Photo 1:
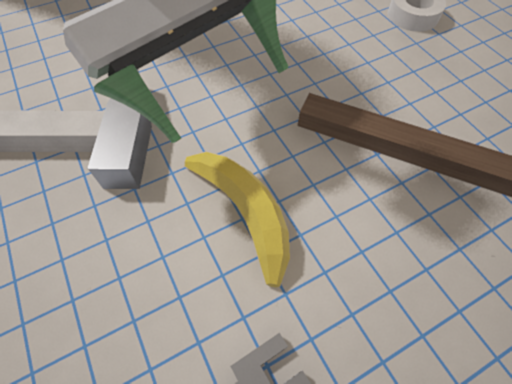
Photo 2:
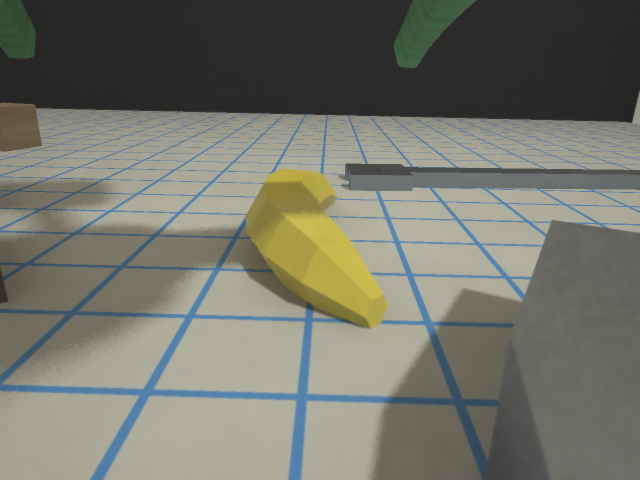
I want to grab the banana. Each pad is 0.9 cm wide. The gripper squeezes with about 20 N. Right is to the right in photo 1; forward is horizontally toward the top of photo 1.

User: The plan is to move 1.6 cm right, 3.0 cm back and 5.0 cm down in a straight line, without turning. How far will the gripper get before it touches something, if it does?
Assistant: All the way
